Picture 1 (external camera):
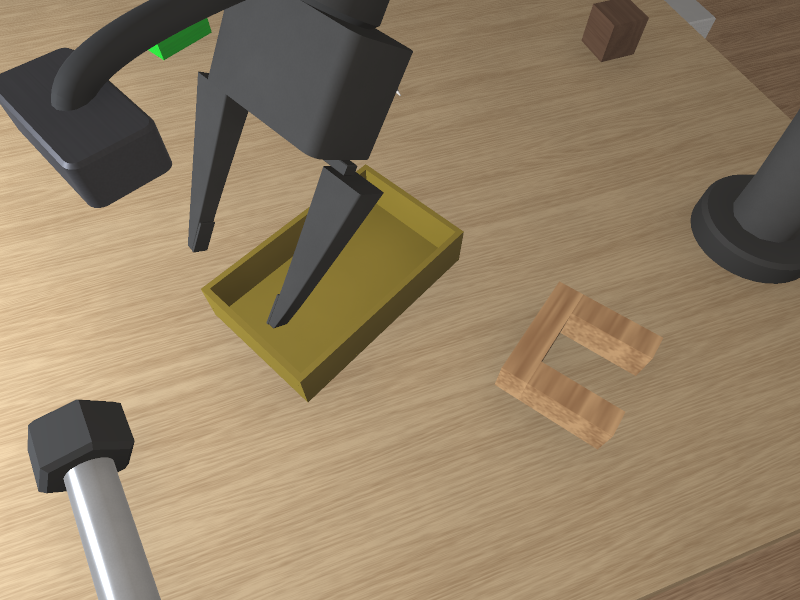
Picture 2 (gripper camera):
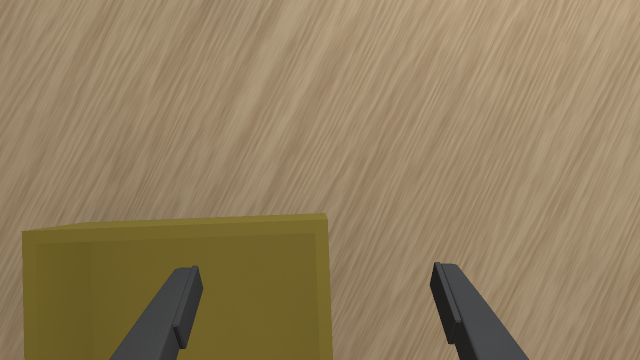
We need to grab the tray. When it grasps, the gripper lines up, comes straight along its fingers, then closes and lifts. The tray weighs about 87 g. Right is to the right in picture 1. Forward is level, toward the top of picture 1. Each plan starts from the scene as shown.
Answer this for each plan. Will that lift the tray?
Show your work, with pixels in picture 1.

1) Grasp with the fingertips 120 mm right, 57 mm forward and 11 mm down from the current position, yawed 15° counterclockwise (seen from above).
Open fingertips: (369, 209) and (462, 250)
Their height above the table: 7 mm
Way in: a finger hits the tray at (372, 168).
Answer: No.

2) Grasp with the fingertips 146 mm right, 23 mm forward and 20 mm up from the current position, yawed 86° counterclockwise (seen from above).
Open fingertips: (413, 272) and (497, 209)
Their height above the table: 39 mm
Way in: clear.
Between the pads: nothing. They close 4 mm short of it.
Answer: No.

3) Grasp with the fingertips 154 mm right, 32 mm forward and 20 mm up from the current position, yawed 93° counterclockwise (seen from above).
Open fingertips: (430, 265) and (501, 196)
Their height above the table: 39 mm
Way in: clear.
Between the pads: nothing. They close 5 mm to the side of it.
Answer: No.
